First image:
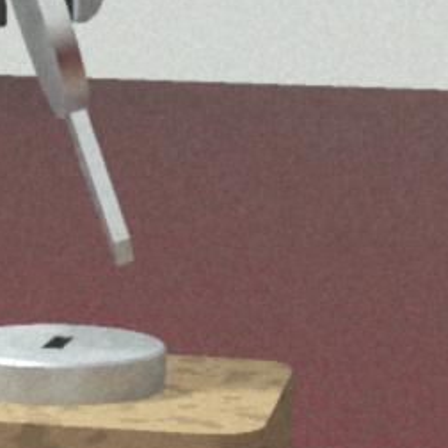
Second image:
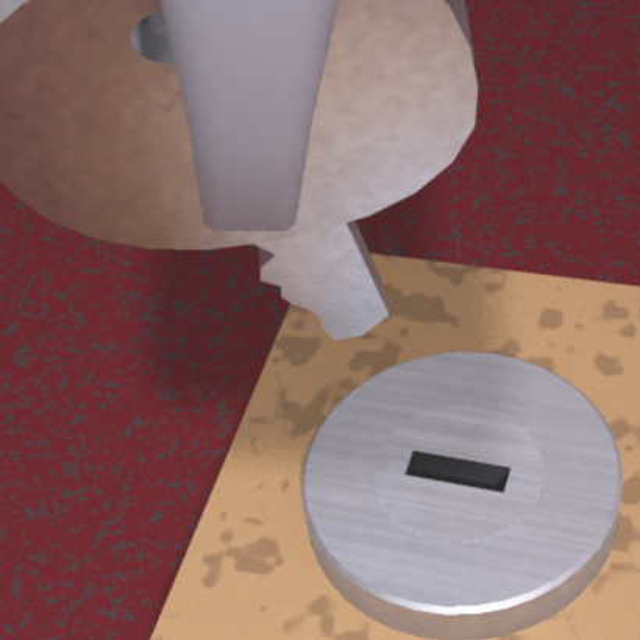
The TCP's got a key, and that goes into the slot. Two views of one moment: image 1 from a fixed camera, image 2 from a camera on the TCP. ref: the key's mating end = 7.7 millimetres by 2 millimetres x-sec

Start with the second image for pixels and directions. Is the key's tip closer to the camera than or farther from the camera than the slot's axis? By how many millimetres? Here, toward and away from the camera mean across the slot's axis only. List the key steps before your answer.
The second image: lower end at [347, 326], slot at [457, 471]
The first image: lower end at [125, 262], slot at [58, 342]
Let g be the gap along the axis, d the offset away from the second image's camera, and s the offset to the right in the second image
s ≈ -7.5 mm
In the second image it looks 12.3 mm out along the axis: 0.57 g + 0.82 d + 0.05 s = 12.3
In the first image it looks 10.0 mm out along the axis: 0.98 g + 0.03 d - 0.18 s = 10.0
Solving: g = 8.5 mm, d = 9.5 mm
Final answer: Farther, 9.5 mm
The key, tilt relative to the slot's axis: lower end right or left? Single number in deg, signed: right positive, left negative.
7
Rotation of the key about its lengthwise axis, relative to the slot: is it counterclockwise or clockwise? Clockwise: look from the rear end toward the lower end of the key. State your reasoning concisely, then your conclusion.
Across its lower end, its midline runs from [333, 328] to [361, 323]
Matched to the slot, that would run from [334, 324] to [361, 328]
So it's rolled about 19° counterclockwise
Final answer: Counterclockwise
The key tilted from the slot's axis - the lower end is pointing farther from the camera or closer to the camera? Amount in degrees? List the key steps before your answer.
Lower end at [347, 326]
10 mm back along its center line: [319, 275]
If it were straight, that would be at [333, 235]
The difference has a component of 31.5 px closer to the camera
At about 9.88 px/mm, that's 31.5 / 9.88 = 3.2 mm
Its rear end leans asin(3.2 / 10) = 19° that way, so its lower end points farther from the camera
Final answer: Farther, 19°
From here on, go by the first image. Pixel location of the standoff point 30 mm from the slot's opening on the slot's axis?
[61, 94]
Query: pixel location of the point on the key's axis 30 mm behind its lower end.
[47, 34]
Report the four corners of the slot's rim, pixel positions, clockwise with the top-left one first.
[40, 348], [54, 336], [75, 337], [61, 349]
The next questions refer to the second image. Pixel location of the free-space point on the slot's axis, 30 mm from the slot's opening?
[442, 190]
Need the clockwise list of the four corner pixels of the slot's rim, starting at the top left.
[413, 450], [511, 467], [503, 493], [404, 475]
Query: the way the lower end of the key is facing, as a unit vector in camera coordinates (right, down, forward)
[0.29, 0.19, 0.94]
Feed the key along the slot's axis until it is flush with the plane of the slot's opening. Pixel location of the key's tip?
[358, 392]
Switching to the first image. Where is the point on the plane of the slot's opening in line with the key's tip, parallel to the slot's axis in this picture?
[124, 330]
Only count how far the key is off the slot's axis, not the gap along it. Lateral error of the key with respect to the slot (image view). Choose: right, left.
Right
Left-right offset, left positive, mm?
-8.1 mm
